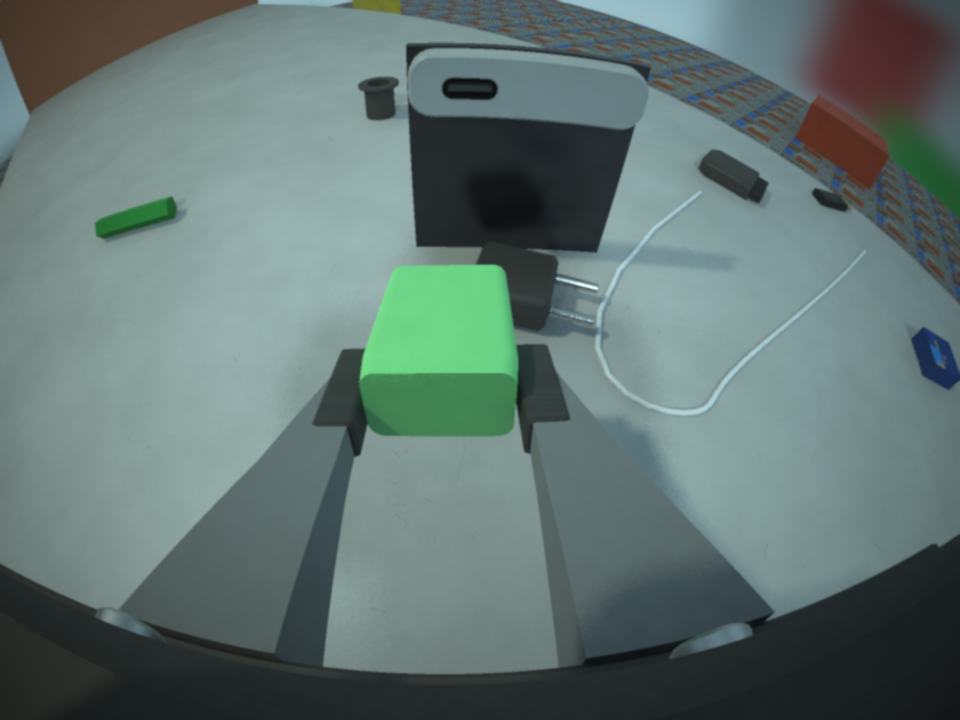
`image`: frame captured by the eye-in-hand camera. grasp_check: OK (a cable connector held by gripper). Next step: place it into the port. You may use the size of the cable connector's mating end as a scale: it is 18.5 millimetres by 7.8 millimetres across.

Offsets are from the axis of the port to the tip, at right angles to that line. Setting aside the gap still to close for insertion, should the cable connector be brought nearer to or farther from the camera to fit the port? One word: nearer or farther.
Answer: nearer

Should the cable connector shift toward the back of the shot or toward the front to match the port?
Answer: Toward the front

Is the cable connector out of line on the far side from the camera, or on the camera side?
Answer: On the far side from the camera, 16.9 mm.

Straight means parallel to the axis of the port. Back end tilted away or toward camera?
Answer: toward

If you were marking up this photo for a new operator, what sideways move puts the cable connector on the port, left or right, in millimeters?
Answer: Right, 4.8 mm

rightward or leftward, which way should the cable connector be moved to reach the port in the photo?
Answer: rightward

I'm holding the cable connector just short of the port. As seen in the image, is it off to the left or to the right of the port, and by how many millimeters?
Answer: To the left, 4.8 mm

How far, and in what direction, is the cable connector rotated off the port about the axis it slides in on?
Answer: 2 degrees counterclockwise
